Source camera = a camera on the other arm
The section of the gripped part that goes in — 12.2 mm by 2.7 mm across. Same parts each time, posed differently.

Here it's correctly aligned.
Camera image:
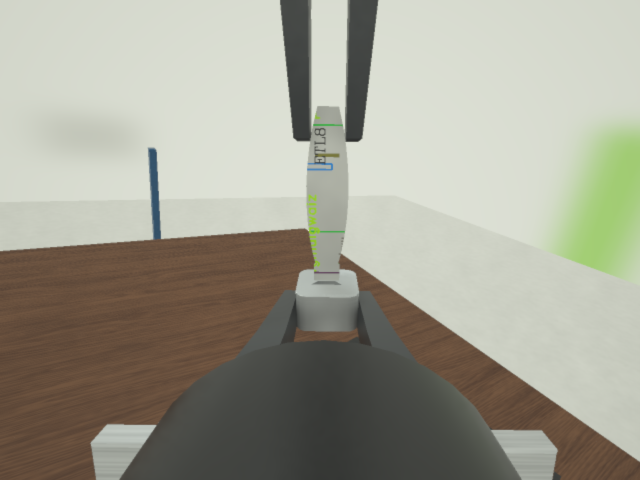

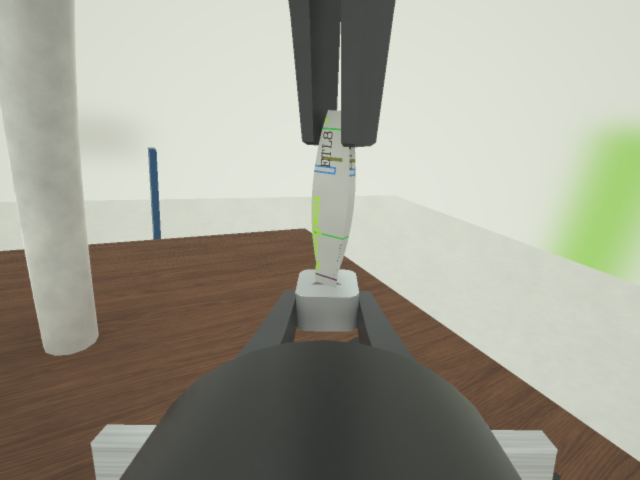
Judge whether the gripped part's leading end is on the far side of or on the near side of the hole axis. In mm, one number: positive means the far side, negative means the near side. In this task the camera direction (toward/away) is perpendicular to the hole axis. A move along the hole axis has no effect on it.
-2

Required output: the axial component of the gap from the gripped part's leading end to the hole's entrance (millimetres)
0

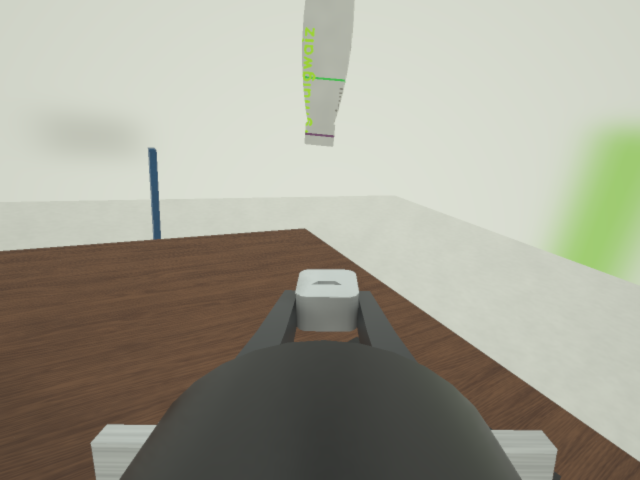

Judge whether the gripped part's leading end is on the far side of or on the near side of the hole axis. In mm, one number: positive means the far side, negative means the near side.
-2

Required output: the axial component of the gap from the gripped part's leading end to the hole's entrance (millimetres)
65

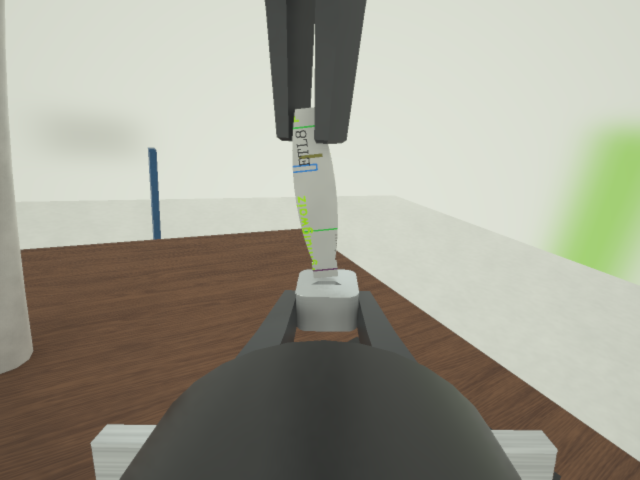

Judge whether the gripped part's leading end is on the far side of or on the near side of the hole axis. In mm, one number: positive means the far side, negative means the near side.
+4

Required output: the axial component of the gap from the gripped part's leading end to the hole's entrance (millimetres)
2

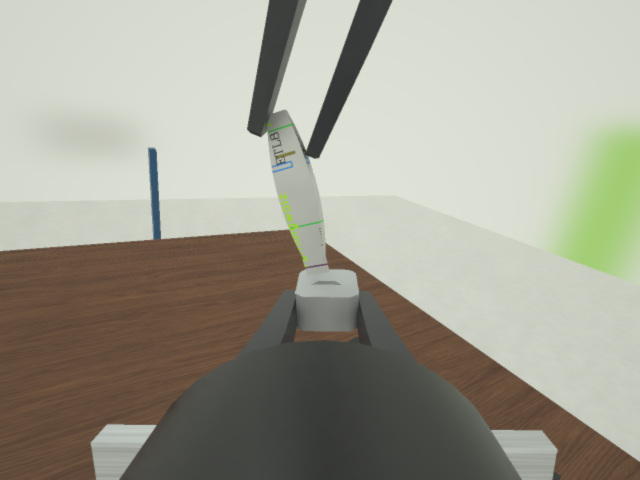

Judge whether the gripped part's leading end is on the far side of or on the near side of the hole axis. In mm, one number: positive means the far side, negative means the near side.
+4

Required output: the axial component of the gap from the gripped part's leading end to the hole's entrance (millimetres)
3

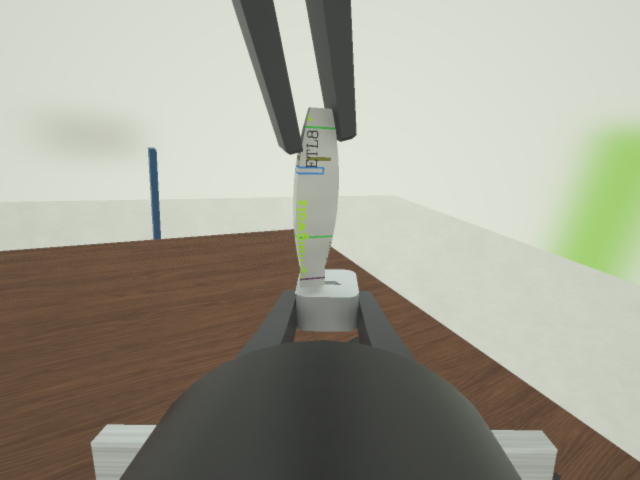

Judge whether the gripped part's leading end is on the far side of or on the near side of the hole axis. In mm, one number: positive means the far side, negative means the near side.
-5

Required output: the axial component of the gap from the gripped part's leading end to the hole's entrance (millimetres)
1
